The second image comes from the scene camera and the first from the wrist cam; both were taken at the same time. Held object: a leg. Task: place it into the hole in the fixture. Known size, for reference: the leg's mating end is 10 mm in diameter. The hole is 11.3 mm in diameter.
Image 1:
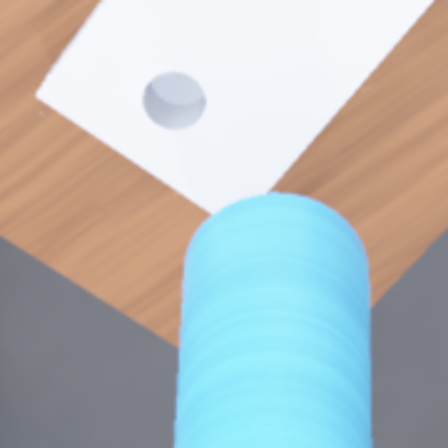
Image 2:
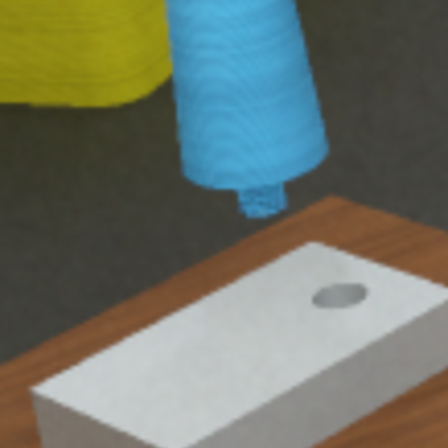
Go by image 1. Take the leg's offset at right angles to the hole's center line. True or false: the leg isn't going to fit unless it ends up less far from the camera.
True
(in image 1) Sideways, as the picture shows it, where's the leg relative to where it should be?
Too far right
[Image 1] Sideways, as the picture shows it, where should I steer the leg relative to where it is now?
Further left
